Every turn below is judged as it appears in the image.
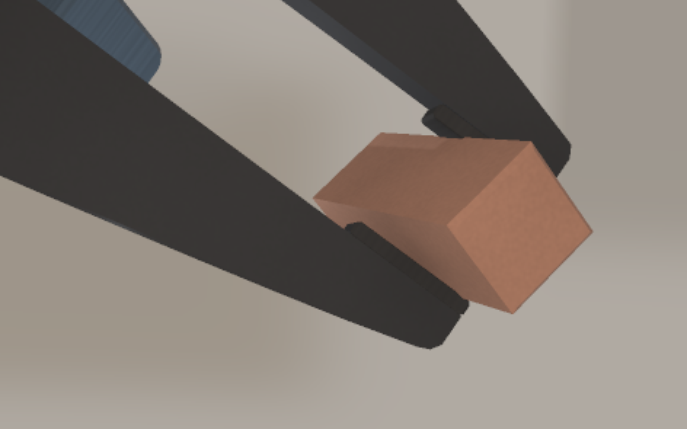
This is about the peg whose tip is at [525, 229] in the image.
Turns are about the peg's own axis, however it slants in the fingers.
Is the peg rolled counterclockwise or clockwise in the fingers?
Clockwise
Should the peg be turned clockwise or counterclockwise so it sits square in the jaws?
Counterclockwise
